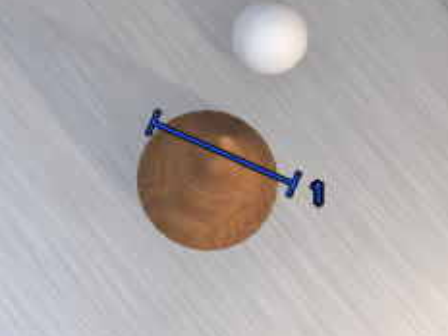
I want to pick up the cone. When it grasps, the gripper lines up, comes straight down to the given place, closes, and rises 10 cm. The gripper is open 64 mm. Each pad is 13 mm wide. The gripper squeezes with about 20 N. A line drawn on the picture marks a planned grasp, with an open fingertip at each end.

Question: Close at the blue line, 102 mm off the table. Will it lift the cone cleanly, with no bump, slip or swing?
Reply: Yes
